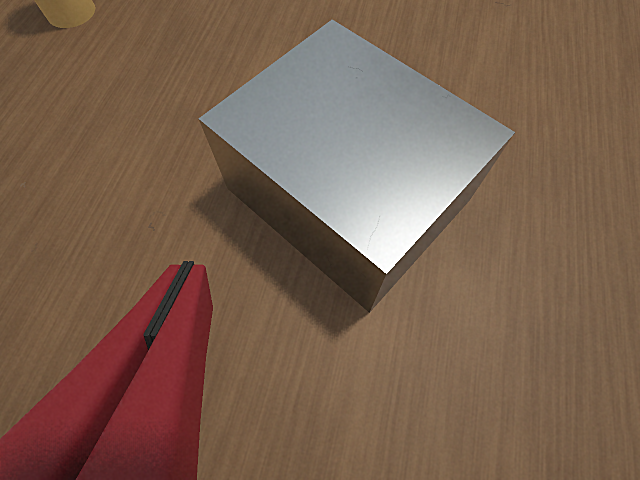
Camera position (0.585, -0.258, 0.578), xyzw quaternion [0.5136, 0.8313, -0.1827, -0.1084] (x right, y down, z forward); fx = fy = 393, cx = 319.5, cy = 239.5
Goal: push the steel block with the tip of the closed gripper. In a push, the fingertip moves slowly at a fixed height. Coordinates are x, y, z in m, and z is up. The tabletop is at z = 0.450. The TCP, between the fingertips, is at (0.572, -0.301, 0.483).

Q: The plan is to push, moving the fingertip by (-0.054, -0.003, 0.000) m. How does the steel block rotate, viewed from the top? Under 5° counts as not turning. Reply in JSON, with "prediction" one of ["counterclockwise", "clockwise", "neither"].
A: {"prediction": "clockwise"}
